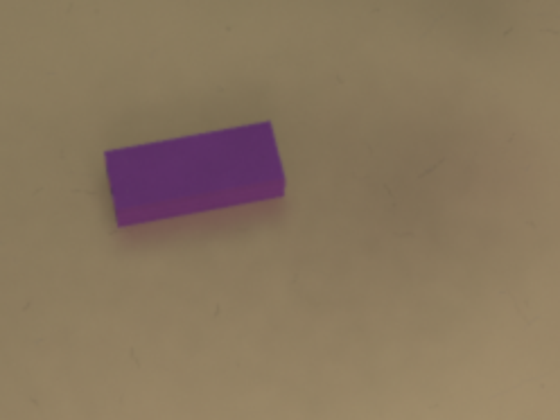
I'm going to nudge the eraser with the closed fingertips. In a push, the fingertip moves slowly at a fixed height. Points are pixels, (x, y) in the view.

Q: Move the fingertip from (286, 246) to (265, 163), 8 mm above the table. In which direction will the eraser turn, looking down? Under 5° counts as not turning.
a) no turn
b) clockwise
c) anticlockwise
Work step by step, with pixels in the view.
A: In the view, it goes mostly up.
The center of mass is at (194, 173).
The push's line passes right of the center of mass.
Pushing up, right of the center of mass, turns it counterclockwise.
Answer: c
